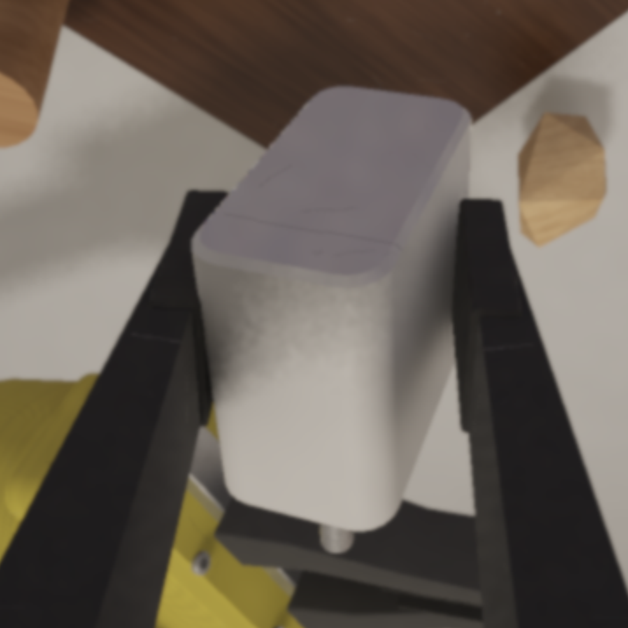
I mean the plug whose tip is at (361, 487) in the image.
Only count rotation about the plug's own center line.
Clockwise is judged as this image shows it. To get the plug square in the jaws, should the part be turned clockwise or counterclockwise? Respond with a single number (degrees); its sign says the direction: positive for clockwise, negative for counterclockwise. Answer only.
-18
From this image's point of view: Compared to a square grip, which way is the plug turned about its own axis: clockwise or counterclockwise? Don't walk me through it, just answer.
clockwise
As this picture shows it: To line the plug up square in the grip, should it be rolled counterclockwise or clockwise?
counterclockwise
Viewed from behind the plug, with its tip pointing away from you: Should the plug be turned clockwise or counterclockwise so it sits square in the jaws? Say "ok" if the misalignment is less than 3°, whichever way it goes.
counterclockwise
